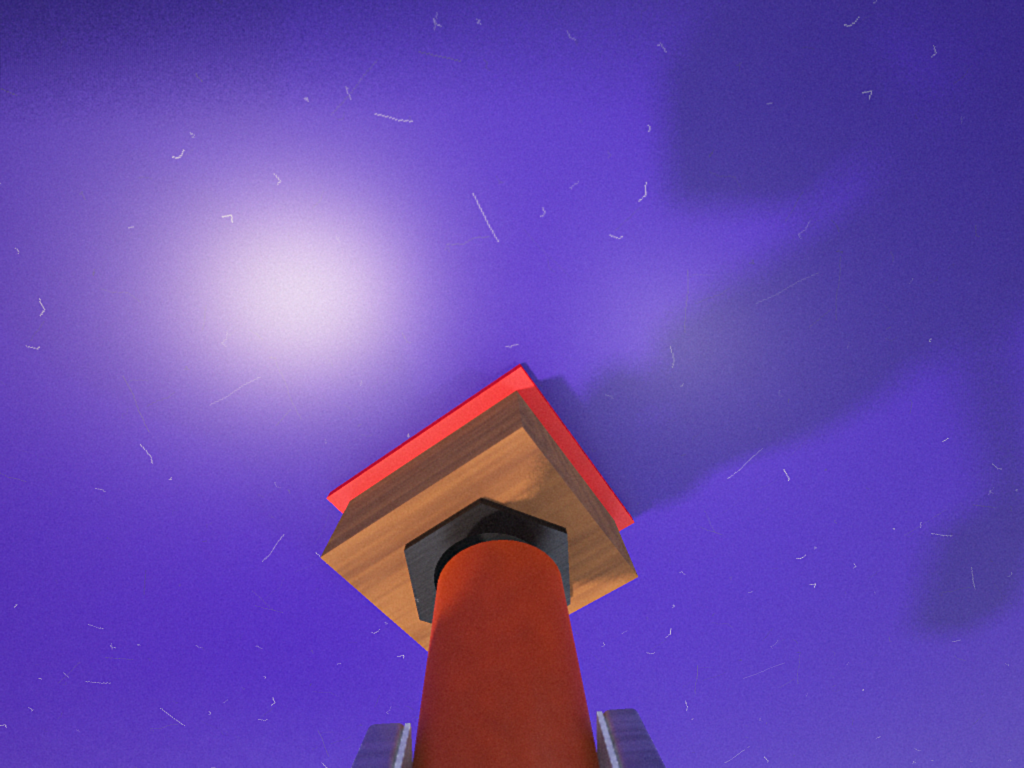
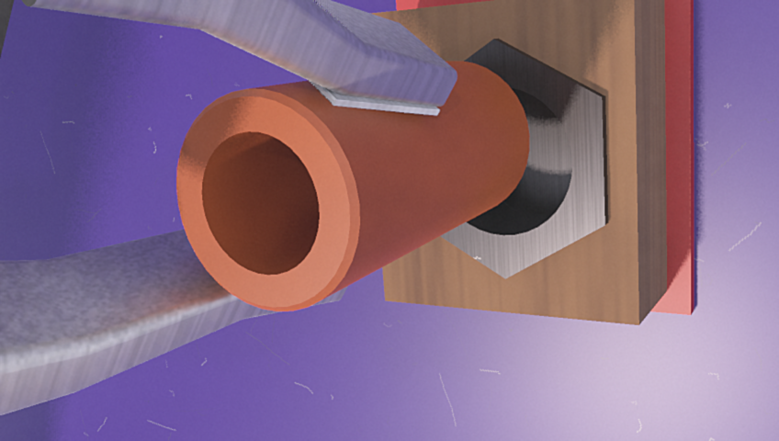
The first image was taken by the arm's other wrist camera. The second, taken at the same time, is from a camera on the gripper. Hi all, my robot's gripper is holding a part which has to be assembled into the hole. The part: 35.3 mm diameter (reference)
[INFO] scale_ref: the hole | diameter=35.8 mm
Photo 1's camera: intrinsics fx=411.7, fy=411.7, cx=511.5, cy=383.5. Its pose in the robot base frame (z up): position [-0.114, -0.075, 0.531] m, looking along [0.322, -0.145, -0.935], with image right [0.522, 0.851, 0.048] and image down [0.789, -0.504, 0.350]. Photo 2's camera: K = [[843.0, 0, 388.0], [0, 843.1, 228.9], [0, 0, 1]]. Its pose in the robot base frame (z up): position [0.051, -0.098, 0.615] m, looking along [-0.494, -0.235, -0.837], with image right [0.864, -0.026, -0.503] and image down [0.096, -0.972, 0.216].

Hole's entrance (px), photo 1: [490, 578]
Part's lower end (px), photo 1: [500, 589]
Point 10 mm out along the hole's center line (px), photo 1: [490, 605]
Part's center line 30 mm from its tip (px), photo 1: [503, 705]
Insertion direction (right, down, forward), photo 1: [-0.05, -0.35, 0.94]
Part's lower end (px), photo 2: [456, 139]
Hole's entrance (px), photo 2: [499, 162]
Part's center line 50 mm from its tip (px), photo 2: [339, 177]
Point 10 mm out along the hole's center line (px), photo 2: [482, 168]
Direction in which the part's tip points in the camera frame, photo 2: [0.48, -0.23, 0.85]
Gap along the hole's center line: 12.0 mm
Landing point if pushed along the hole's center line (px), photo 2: [477, 133]
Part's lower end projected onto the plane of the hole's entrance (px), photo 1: [499, 557]
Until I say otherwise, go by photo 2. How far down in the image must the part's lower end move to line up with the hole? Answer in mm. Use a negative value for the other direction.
8.3
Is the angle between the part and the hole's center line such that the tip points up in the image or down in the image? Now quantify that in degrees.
Up, 1°
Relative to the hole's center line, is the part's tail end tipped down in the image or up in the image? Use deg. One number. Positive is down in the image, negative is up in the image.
1
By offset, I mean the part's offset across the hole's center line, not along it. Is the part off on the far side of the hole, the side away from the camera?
Yes
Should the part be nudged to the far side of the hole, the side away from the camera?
No
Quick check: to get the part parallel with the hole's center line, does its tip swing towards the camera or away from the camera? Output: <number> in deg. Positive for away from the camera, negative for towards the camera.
-1
